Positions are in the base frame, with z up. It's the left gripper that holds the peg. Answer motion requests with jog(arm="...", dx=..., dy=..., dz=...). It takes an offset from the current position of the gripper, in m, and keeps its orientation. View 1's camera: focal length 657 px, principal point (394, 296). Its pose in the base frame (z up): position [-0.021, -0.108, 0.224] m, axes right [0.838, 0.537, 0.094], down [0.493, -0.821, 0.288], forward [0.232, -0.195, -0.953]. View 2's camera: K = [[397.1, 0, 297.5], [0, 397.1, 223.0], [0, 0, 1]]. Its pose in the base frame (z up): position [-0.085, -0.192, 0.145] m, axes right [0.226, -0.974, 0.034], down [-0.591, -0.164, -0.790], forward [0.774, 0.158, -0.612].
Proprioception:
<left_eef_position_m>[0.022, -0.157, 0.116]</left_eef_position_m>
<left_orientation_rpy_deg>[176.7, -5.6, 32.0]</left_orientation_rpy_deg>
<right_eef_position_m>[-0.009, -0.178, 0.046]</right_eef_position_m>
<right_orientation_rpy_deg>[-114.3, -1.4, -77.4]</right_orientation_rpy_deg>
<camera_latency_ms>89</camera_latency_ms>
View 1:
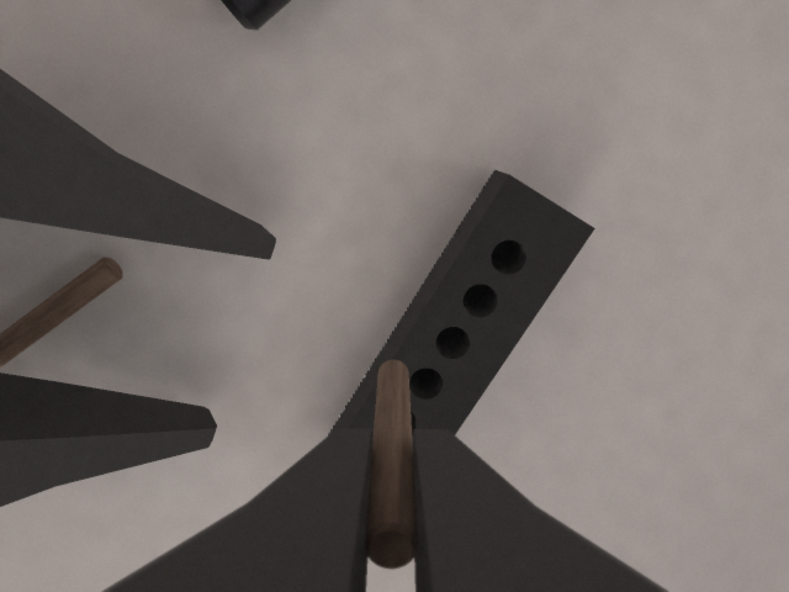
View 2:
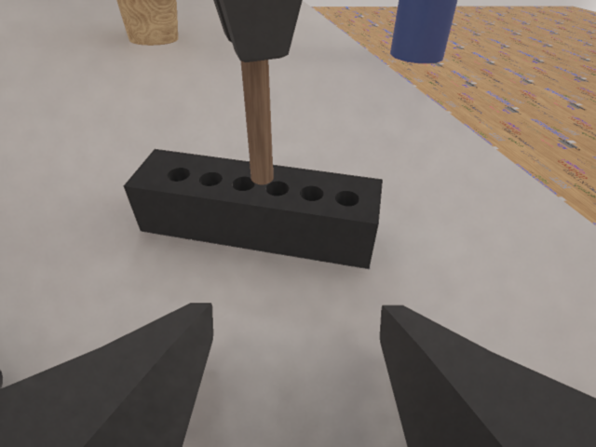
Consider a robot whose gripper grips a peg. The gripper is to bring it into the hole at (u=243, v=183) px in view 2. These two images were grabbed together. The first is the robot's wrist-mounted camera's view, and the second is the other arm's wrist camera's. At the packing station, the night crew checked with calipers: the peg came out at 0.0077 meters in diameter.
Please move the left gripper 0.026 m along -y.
jog(arm="left", dx=0.000, dy=-0.026, dz=0.000)
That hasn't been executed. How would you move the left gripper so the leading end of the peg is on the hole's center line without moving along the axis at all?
jog(arm="left", dx=0.011, dy=0.012, dz=0.001)
